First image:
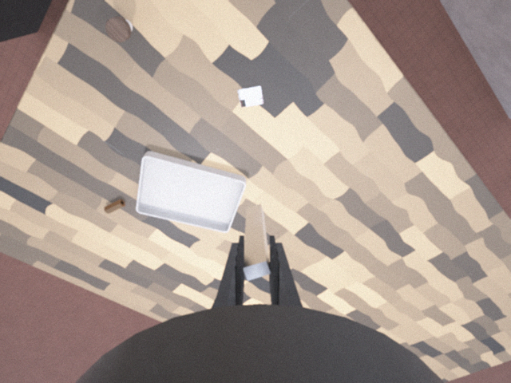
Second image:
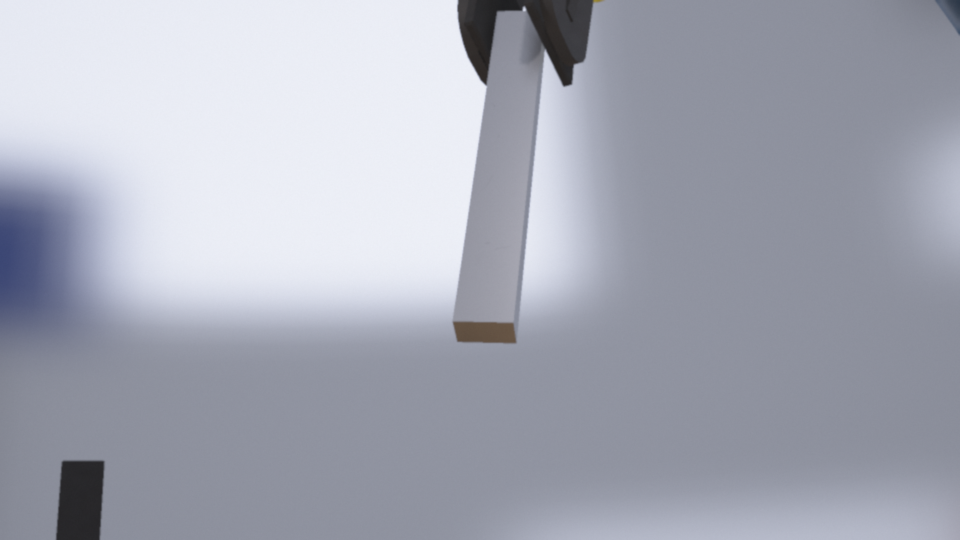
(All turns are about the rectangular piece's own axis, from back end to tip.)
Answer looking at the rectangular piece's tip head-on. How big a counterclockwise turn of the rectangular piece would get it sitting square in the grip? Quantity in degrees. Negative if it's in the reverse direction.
18.3
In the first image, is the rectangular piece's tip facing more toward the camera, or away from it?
away
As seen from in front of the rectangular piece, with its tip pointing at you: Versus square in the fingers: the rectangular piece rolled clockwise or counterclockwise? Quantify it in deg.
clockwise, 18.3°
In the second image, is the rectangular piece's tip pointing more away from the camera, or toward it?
toward
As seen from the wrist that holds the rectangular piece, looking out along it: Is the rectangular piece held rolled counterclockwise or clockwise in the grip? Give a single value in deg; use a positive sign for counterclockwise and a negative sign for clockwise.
18.3
